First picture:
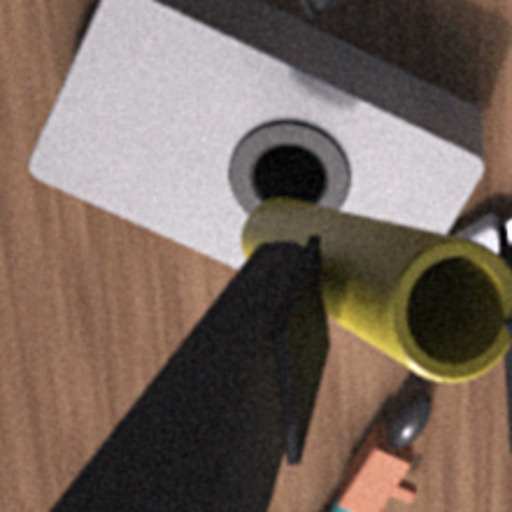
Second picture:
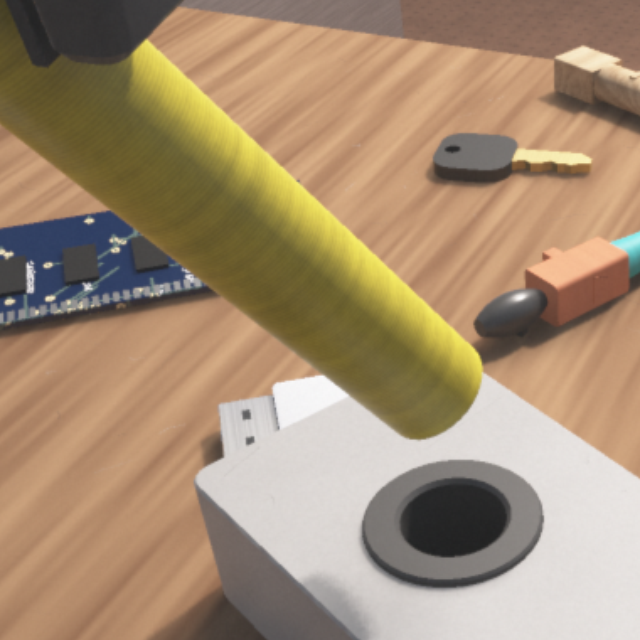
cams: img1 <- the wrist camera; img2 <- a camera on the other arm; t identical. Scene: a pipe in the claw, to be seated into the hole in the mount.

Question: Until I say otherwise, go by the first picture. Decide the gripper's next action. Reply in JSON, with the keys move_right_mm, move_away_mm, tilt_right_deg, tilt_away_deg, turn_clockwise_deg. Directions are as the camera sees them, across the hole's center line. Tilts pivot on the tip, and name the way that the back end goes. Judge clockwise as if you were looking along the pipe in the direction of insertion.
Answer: {"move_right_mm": -1.6, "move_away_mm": -0.5, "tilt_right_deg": -11, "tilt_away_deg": 32, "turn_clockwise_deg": 0}
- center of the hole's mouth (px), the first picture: (289, 178)
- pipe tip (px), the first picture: (280, 238)
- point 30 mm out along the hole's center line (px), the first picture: (263, 261)
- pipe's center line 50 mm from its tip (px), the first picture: (346, 265)
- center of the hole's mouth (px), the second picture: (453, 516)
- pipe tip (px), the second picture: (434, 389)
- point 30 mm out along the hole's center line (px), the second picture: (434, 336)
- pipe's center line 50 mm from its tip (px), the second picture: (141, 137)
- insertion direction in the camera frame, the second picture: [-0.01, 0.78, 0.62]
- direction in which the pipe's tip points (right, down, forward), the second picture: [0.45, 0.47, 0.76]
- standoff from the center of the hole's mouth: 20.8 mm
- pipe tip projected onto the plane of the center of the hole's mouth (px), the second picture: (446, 509)
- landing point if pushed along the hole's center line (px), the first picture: (296, 182)
